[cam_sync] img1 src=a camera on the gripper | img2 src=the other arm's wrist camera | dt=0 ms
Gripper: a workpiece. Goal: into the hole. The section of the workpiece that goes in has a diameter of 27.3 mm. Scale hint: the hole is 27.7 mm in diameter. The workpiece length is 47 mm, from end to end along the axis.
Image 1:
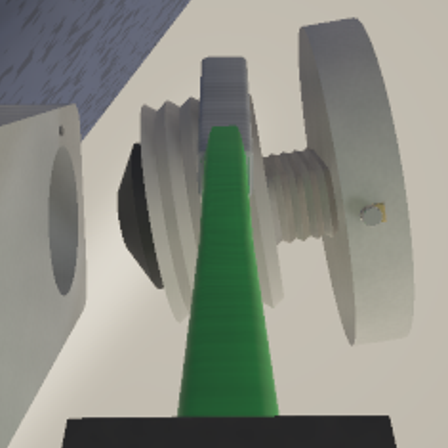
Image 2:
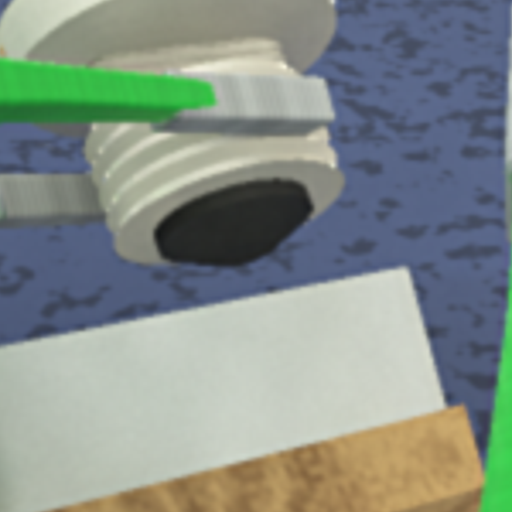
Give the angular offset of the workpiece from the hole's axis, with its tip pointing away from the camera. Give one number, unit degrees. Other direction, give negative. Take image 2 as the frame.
-8

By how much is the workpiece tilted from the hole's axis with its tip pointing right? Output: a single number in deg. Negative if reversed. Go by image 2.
+4

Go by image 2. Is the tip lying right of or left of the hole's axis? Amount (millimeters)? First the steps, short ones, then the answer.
Tip at [245, 254], hole at [261, 315]
Gap along the axis ≈ 11.0 mm
Pushed straight in, it lands at [261, 315]
Its miss has a component of 0.2 px right
Scale that way ≈ 5.96 px/mm
Offset = 0.2 / 5.96 = 0.0 mm
Final answer: 0.0 mm

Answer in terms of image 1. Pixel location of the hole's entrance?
[64, 220]

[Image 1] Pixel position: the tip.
[123, 220]

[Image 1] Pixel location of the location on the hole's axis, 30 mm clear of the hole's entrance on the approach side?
[226, 219]

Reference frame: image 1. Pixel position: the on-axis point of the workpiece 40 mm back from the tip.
[337, 185]

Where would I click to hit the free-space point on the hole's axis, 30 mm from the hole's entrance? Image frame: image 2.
[216, 148]

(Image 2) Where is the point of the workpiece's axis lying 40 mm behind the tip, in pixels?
[175, 48]

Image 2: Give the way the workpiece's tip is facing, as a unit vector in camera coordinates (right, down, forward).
[0.35, 0.92, -0.19]

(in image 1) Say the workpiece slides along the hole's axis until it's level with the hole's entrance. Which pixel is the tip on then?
[64, 220]
